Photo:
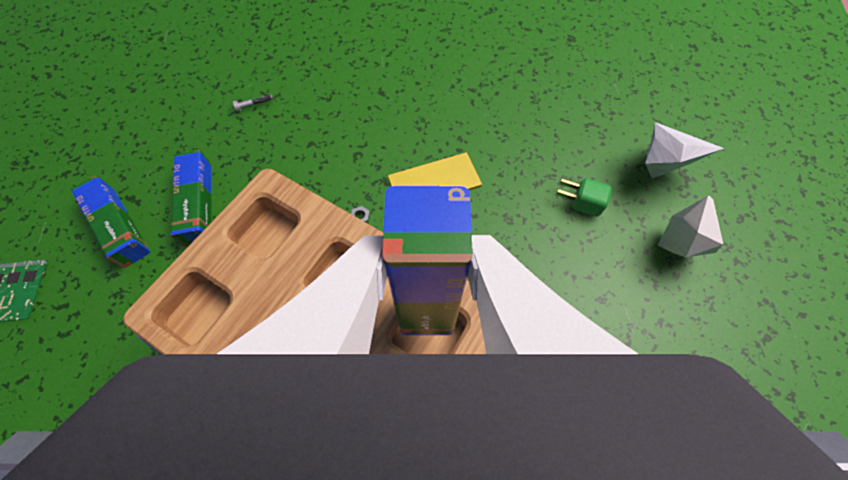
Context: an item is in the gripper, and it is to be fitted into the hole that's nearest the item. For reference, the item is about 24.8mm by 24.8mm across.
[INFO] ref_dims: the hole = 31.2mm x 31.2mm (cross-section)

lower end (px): (427, 308)
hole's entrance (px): (428, 327)
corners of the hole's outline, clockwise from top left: (418, 286), (471, 317), (439, 373), (384, 337)
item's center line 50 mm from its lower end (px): (427, 270)
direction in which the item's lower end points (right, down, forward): [0.00, 0.45, 0.90]
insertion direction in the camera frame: [0.00, 0.44, 0.90]
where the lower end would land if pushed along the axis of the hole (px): (427, 316)
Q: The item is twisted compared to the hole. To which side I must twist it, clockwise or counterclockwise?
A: Clockwise
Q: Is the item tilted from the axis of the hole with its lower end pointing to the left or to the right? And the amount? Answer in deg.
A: 0°
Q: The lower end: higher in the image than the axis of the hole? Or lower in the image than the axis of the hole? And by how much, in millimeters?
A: higher, 5.7 mm
